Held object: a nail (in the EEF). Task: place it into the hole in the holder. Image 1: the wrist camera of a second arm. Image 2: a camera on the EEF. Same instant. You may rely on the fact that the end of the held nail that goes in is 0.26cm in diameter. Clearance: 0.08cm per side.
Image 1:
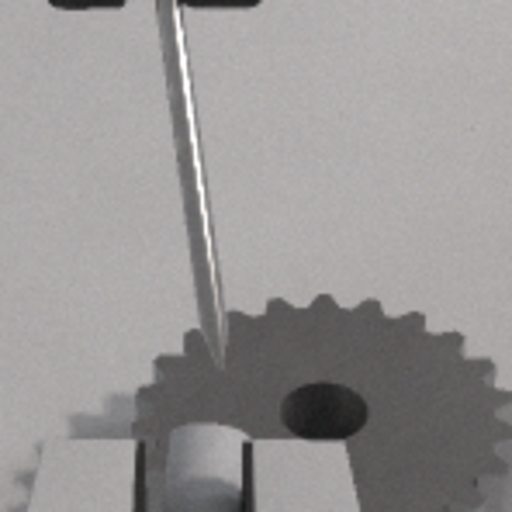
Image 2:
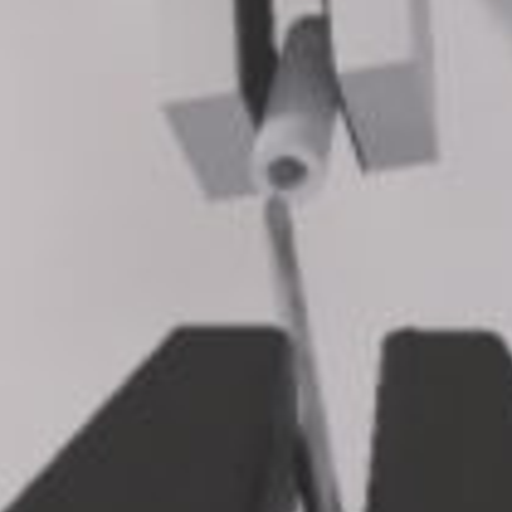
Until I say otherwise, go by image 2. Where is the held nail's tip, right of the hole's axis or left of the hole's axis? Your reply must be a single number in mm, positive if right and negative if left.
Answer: -0.9
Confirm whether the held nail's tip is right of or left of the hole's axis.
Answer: Left
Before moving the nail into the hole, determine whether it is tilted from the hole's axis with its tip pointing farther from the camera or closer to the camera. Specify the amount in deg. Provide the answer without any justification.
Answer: 14 deg farther
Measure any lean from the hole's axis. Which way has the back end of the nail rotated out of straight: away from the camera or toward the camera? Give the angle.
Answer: Toward the camera, 14°
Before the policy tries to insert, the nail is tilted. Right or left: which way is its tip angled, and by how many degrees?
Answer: Left, 9 degrees
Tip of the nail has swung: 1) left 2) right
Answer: 1
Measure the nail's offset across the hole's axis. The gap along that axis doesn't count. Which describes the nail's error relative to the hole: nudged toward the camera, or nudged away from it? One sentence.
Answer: It's nudged toward the camera.
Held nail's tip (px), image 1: [220, 369]
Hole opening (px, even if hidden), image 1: [211, 438]
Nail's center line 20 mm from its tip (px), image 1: [191, 167]
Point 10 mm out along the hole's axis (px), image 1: [221, 338]
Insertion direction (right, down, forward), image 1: [-0.09, 0.86, -0.50]
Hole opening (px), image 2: [287, 174]
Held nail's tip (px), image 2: [273, 194]
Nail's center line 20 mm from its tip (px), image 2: [288, 295]
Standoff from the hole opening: 6.0 mm
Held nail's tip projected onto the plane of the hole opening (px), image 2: [281, 158]
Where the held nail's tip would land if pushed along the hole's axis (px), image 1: [213, 431]
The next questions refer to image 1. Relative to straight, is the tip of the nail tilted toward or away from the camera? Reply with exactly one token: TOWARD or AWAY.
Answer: AWAY
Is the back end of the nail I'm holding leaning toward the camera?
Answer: Yes.
